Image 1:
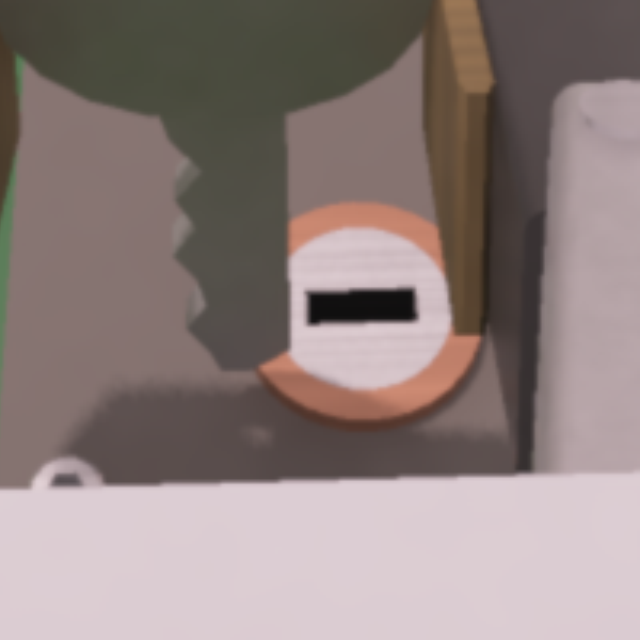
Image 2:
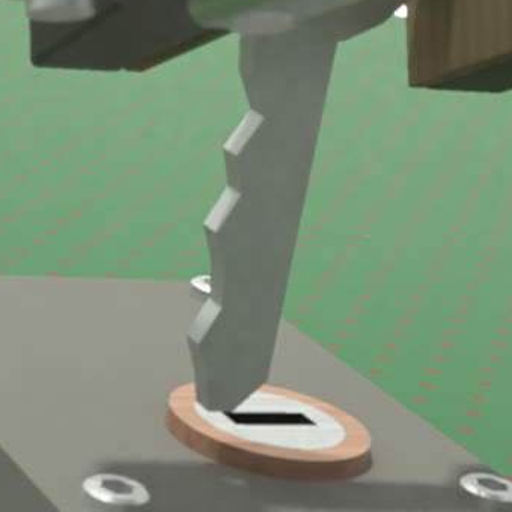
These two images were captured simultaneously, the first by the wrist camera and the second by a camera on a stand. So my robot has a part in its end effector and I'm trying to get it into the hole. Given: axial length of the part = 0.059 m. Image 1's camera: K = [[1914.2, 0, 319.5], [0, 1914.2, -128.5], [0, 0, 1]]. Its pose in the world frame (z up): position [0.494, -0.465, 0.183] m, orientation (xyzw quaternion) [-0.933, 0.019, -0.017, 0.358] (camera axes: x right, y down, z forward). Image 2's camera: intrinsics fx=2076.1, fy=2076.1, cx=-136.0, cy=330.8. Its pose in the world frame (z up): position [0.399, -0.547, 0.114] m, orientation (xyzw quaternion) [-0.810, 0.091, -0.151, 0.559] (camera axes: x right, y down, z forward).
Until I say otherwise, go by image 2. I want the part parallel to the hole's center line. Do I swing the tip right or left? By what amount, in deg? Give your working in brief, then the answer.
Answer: Tip at [214, 406]
30 mm back along its center line: [278, 81]
If it were straight, that would be at [284, 82]
The difference has a component of 5.5 px left
At about 11.91 px/mm, that's 5.5 / 11.91 = 0.5 mm
Its back end leans asin(0.5 / 30) = 1° that way, so its tip points right
=> 1° left
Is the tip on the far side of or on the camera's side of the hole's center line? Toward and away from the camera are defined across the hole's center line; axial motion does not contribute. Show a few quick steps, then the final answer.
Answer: Image 2: tip at [214, 406], hole at [269, 419]
Image 1: tip at [237, 355], hole at [361, 306]
Let g be the gap along the axis, d the offset away from image 2's camera, and s the offset to the right in image 2
s ≈ -5.1 mm
In image 2 it looks 0.0 mm out along the axis: 0.94 g + 0.34 d = 0.0
In image 1 it looks -4.3 mm out along the axis: 0.49 g + 0.79 d - 0.38 s = -4.3
Solving: g = 3.7 mm, d = -10.2 mm
=> camera's side
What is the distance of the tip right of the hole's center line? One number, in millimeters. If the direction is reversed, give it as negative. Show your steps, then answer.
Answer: Tip at [214, 406], hole at [269, 419]
Gap along the axis ≈ 3.7 mm
Pushed straight in, it lands at [206, 443]
Its miss has a component of 56.5 px left
Scale that way ≈ 10.98 px/mm
Offset = 56.5 / 10.98 = 5.1 mm
=> -5.1
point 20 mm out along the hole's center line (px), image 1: [371, 166]
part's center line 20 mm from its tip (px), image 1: [227, 213]
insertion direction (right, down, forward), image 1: [-0.02, 0.67, 0.74]
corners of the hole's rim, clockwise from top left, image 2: [220, 412], [301, 412], [318, 425], [236, 425]
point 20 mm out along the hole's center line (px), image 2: [314, 218]
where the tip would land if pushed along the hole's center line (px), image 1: [238, 378]
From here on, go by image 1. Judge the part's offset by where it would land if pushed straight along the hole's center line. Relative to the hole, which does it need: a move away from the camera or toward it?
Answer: away
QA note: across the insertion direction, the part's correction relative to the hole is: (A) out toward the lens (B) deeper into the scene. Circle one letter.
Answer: B
